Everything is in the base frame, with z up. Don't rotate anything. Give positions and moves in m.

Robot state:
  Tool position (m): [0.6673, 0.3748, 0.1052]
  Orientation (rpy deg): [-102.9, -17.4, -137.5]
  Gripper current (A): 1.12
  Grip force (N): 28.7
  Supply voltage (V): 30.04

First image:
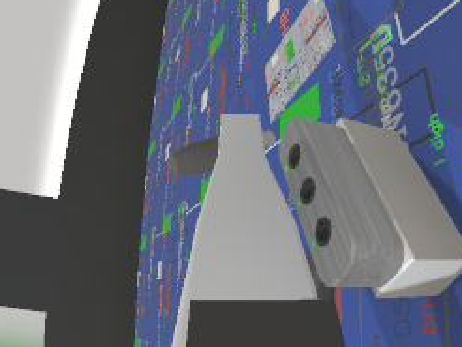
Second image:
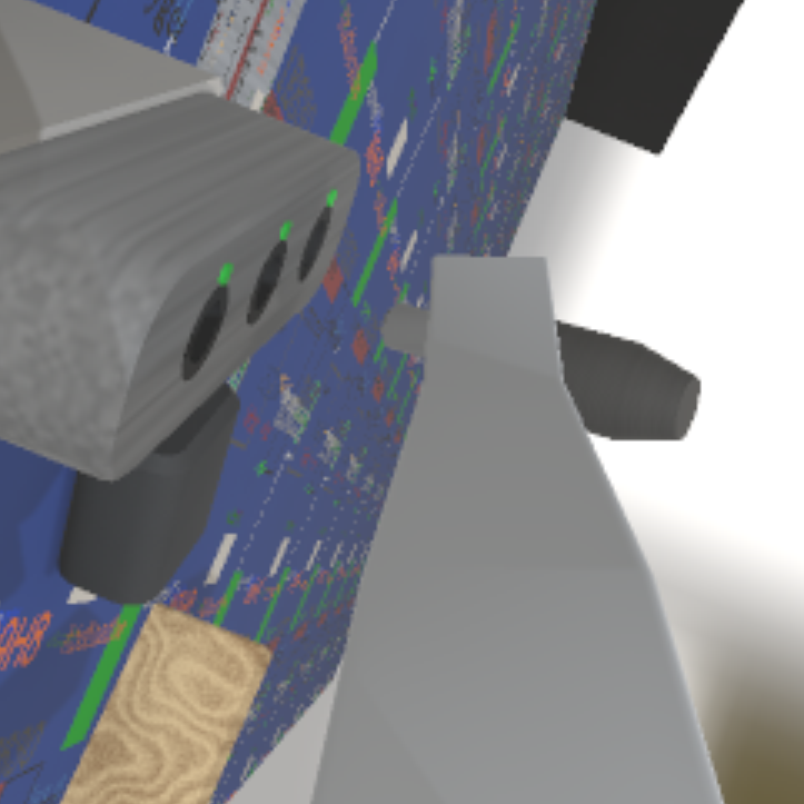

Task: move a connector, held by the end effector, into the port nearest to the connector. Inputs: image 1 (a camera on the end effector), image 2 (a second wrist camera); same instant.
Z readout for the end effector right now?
0.1052 m
